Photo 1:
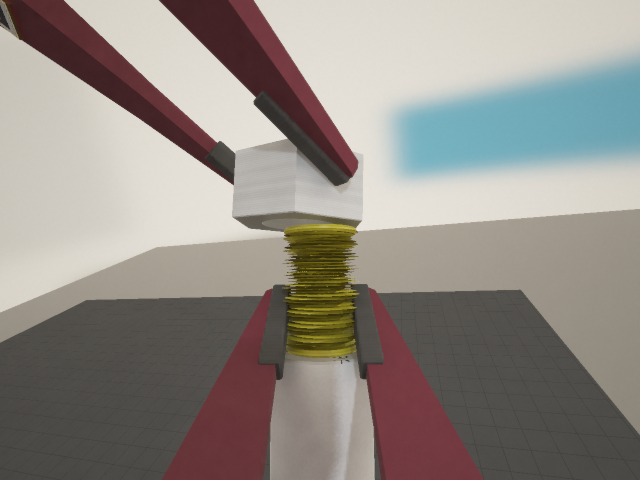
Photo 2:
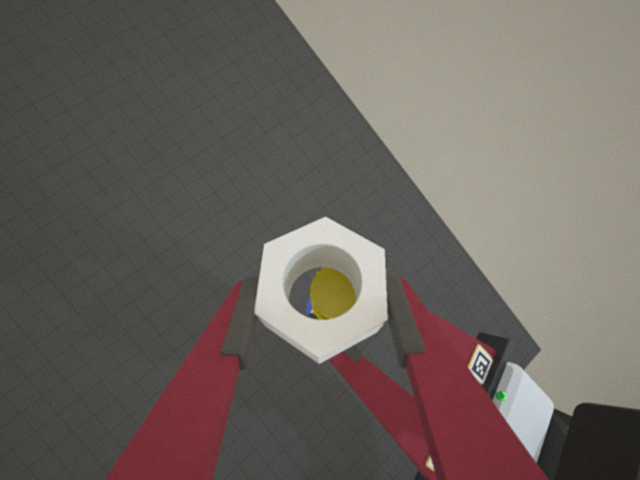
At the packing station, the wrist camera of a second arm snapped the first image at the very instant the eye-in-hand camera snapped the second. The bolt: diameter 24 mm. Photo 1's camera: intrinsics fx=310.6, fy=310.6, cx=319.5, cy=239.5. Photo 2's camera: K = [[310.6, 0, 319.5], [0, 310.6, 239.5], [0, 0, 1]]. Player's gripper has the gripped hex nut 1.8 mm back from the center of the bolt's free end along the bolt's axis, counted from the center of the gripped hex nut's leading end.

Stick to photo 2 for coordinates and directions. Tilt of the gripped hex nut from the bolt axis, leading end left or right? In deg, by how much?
Left, 1°
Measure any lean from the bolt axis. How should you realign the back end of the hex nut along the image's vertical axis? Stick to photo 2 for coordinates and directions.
Tilt it down
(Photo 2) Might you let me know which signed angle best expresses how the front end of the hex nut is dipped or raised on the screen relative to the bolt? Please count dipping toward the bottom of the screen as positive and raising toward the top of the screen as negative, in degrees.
+2°
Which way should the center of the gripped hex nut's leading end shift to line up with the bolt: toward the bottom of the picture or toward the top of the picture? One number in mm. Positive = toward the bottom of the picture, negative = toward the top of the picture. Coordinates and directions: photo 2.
-3.6
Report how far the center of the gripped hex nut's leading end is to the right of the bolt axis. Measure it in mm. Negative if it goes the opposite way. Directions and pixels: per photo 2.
-6.9
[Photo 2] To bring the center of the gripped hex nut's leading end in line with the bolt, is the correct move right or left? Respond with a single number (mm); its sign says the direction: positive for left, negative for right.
-6.9
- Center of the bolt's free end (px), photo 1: (320, 229)
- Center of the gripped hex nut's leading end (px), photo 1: (299, 225)
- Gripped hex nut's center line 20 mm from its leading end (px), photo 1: (301, 166)
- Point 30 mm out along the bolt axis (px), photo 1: (319, 138)
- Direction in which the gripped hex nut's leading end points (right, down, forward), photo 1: [-0.03, 0.99, -0.11]
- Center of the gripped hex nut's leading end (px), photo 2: (322, 298)
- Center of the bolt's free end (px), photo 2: (341, 289)
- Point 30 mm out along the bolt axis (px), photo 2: (345, 261)
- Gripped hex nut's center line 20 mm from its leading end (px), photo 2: (322, 280)
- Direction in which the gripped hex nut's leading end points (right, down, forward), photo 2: [0.01, 0.44, 0.90]
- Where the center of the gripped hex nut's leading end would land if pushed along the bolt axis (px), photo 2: (322, 299)
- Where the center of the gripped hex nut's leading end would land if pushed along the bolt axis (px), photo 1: (299, 230)
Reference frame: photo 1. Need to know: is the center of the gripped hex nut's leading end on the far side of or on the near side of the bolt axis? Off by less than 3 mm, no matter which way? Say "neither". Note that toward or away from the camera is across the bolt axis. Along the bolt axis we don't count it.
Far side
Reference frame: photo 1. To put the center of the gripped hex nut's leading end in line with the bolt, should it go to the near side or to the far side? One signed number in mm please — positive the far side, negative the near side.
-4.0
